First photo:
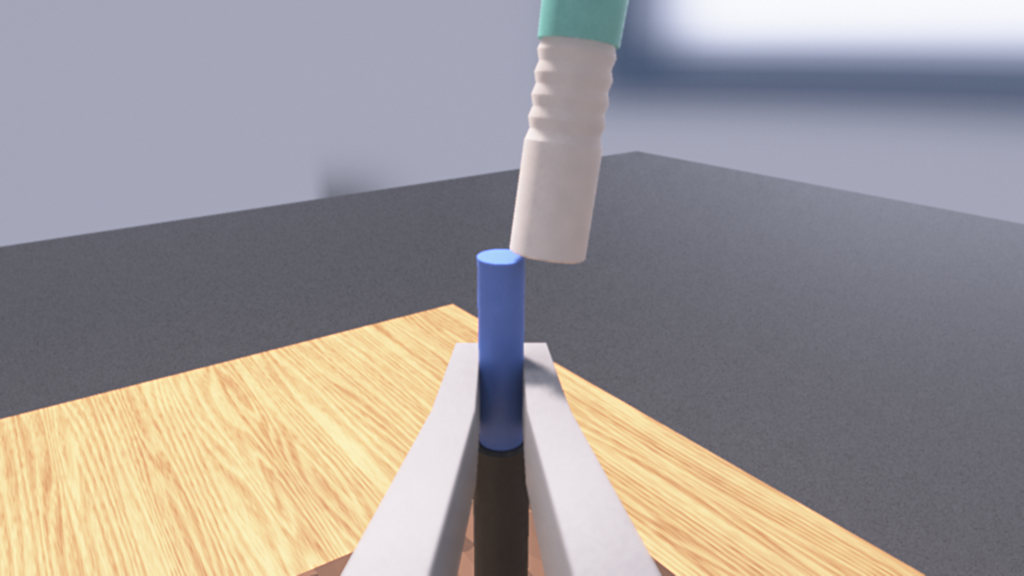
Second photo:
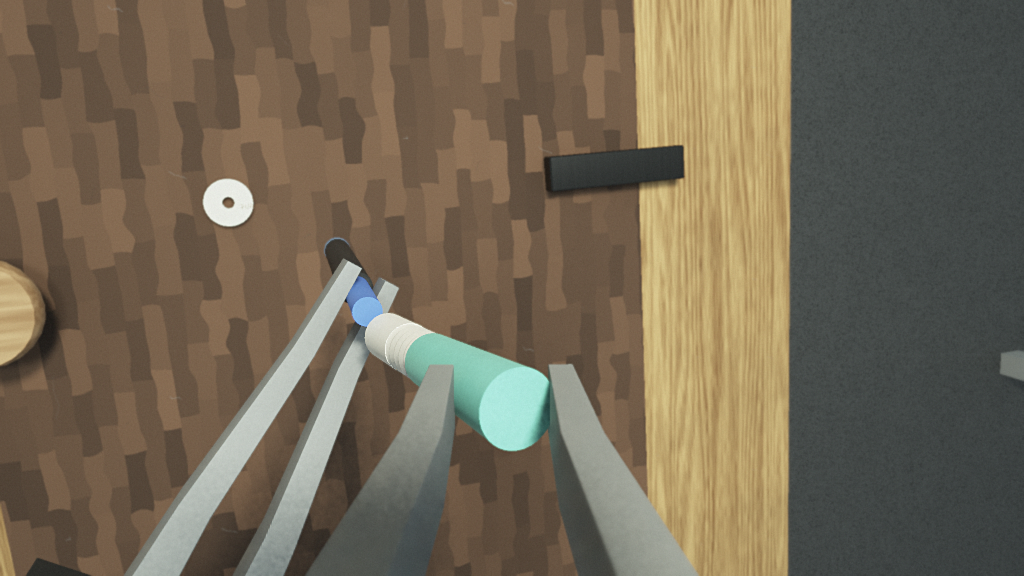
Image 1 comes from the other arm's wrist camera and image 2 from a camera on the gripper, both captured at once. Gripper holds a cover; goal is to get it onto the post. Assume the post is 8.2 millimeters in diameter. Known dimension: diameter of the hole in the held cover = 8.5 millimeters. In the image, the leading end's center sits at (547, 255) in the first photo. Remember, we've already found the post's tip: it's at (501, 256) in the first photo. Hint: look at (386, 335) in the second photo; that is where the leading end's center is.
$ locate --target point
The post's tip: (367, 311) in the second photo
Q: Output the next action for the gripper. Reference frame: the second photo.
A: Swing the cover's rear end 10.4° left and 2.9° down in the image, pivoting on its leading end. Move the cover 4.9 mm left and 6.7 mm up in the image. Then slide it straight on.
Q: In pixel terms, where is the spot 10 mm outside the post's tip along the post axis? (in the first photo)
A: (501, 198)
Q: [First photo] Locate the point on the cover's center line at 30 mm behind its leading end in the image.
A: (574, 67)
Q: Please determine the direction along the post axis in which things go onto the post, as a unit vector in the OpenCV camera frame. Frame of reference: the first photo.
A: [0.00, 0.94, 0.35]
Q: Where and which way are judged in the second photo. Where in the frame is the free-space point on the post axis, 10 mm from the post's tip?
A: (371, 319)
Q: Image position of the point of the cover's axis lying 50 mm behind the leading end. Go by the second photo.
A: (458, 375)
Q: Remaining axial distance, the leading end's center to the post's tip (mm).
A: 1.3 mm
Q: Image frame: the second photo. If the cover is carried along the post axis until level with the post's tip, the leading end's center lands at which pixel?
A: (386, 334)
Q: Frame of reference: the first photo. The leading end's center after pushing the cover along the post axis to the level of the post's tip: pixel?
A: (546, 262)
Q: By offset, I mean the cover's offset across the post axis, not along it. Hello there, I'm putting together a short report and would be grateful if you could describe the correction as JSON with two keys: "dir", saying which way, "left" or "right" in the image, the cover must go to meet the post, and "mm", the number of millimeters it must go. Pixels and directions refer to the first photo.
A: {"dir": "left", "mm": 7.7}
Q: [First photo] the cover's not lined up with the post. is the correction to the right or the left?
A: to the left
